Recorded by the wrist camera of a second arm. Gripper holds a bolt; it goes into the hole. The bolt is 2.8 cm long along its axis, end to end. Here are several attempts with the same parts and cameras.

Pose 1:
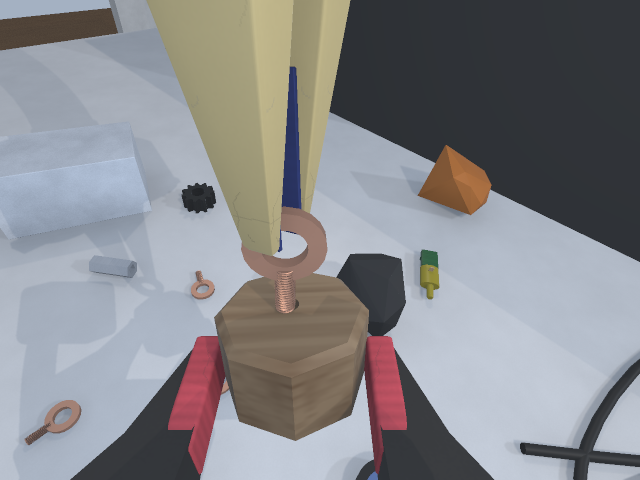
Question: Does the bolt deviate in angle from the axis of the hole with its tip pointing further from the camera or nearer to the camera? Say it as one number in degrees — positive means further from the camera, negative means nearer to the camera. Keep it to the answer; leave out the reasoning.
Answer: 9
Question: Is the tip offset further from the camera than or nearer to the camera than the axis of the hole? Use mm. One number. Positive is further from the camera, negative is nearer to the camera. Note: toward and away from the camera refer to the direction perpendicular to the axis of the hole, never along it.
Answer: -1.3
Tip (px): (285, 306)
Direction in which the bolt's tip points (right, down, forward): [-0.05, 0.80, 0.60]
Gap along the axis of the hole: 0.5 mm

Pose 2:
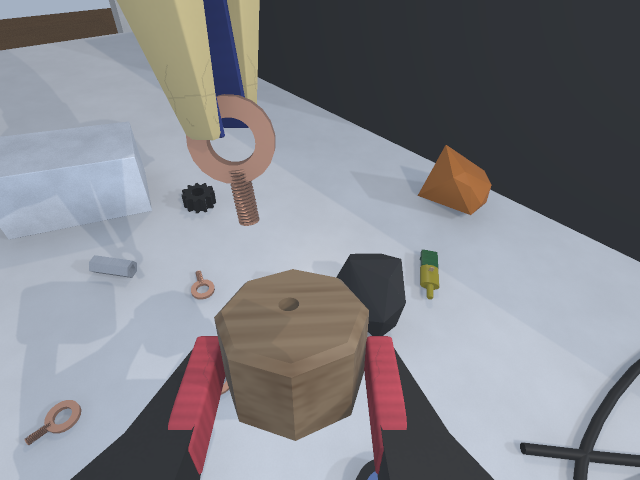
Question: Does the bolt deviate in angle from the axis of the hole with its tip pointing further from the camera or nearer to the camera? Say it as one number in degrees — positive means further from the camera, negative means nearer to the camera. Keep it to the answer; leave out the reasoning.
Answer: -1
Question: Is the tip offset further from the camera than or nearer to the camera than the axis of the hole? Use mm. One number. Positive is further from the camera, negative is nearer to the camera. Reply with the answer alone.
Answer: 6.7
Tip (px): (249, 221)
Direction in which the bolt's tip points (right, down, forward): [0.10, 0.88, 0.47]
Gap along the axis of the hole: 20.7 mm

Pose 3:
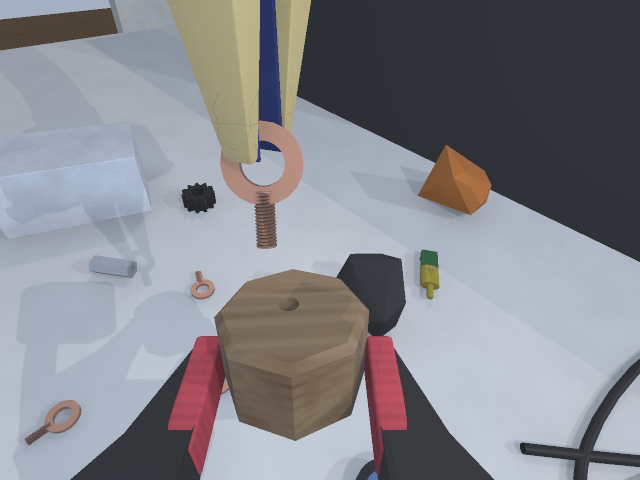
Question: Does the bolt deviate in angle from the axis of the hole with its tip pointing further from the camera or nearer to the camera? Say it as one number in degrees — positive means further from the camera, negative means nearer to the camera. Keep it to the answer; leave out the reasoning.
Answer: -15
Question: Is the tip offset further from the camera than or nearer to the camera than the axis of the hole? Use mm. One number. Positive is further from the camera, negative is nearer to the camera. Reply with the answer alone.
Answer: 2.9
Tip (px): (266, 246)
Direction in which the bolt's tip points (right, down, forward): [0.01, 0.97, 0.23]
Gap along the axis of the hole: 15.6 mm
